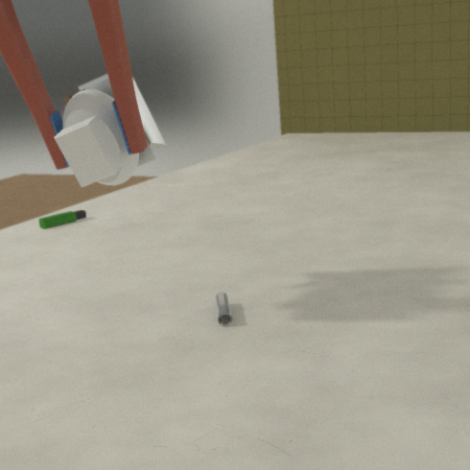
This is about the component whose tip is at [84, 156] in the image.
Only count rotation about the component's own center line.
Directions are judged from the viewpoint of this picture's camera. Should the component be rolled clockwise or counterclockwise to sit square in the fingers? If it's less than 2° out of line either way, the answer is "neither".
clockwise

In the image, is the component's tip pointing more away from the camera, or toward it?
toward

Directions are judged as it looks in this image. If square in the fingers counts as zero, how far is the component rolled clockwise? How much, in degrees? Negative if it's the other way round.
-10
